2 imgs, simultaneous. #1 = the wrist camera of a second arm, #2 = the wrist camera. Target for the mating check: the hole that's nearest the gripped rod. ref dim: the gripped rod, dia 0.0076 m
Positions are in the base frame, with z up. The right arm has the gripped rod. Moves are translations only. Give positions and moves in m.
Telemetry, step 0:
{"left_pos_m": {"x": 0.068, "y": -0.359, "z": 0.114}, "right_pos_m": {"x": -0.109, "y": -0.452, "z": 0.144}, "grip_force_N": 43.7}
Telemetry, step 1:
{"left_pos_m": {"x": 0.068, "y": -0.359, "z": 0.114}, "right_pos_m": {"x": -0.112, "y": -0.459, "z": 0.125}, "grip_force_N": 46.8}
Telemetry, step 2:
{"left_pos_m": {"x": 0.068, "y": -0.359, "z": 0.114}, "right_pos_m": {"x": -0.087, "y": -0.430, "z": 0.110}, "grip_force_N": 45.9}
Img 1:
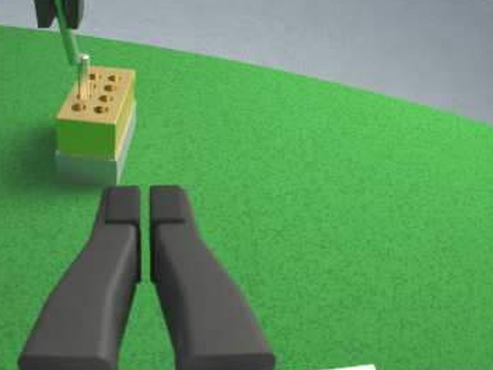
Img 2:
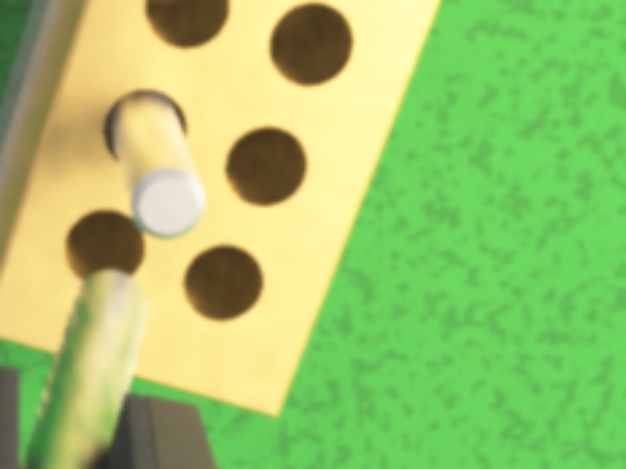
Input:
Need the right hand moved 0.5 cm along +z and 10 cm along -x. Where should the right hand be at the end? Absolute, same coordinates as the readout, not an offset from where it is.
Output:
{"x": -0.187, "y": -0.430, "z": 0.115}
